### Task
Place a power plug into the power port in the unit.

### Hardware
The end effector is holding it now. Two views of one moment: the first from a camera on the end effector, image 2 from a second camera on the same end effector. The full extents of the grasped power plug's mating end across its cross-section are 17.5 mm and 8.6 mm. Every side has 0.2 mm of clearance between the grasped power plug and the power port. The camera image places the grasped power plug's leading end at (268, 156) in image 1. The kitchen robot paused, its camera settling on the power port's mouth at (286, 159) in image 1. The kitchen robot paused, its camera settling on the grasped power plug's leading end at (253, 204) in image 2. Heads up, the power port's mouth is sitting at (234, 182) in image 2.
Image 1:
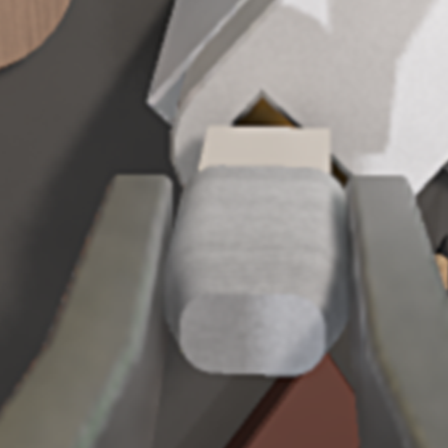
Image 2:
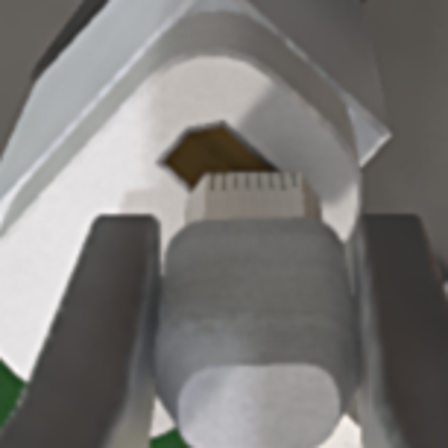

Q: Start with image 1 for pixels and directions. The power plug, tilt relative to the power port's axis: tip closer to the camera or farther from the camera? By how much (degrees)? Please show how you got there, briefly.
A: If it were straight, the power plug would be seen about 29° from end-on
It's seen about 29° from end-on
Its rear end leans 29 - 29 = 0°
Final answer: 0°
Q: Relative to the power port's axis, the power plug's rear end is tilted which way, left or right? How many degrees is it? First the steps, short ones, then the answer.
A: Tip at (268, 156)
30 mm back along its center line: (255, 299)
If it were straight, that would be at (262, 301)
The difference has a component of 7.4 px left
At about 8.73 px/mm, that's 7.4 / 8.73 = 0.8 mm
Its rear end leans asin(0.8 / 30) = 2° that way, so its tip points right
Final answer: 2° left
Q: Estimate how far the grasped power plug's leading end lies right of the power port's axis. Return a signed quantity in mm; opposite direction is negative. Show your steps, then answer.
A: Tip at (268, 156), power port at (286, 159)
Gap along the axis ≈ 2.3 mm
Pushed straight in, it lands at (269, 147)
Its miss has a component of 17.4 px left
Scale that way ≈ 6.82 px/mm
Offset = 17.4 / 6.82 = 2.6 mm
Final answer: -2.6
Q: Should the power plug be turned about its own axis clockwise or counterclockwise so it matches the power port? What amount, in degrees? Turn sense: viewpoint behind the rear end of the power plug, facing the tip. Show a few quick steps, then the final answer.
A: Across its tip, its midline runs from (208, 155) to (329, 157)
Matched to the power port, that would run from (224, 114) to (313, 198)
So it's rolled about 43° counterclockwise
Final answer: 43° clockwise
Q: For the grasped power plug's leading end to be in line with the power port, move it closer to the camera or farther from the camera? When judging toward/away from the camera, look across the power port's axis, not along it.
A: Farther
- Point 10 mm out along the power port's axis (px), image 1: (285, 200)
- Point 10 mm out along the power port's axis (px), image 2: (232, 226)
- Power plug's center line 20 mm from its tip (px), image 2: (256, 306)
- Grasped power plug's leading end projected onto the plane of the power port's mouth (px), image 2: (253, 195)
